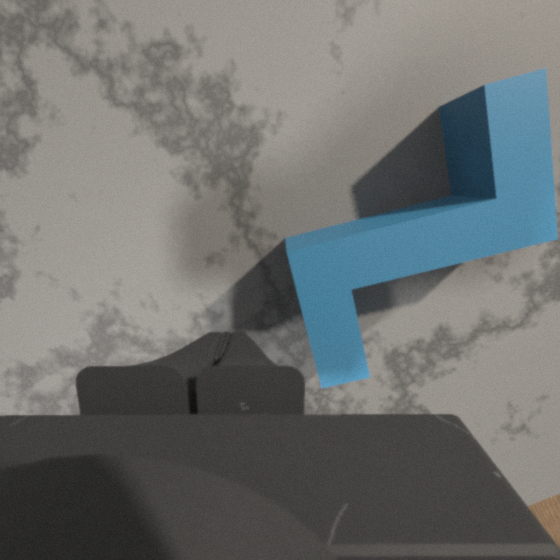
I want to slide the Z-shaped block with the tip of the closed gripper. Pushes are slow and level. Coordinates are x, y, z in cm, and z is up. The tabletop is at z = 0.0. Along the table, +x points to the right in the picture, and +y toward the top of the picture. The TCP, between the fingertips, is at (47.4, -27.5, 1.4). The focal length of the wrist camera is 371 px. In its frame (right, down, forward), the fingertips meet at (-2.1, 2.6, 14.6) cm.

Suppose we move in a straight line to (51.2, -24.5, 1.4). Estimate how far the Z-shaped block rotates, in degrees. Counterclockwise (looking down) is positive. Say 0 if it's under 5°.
0
